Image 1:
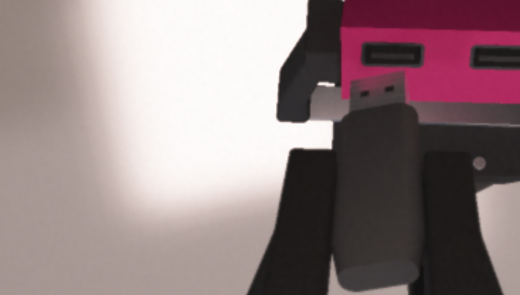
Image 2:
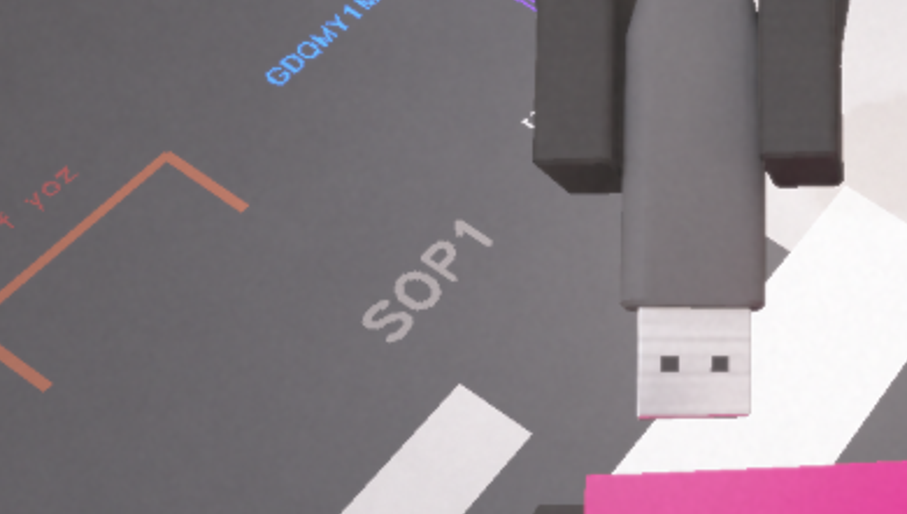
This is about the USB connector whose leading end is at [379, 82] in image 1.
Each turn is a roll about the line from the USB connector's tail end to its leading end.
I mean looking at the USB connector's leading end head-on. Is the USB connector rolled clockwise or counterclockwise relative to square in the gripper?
Clockwise

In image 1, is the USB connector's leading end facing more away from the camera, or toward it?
Away
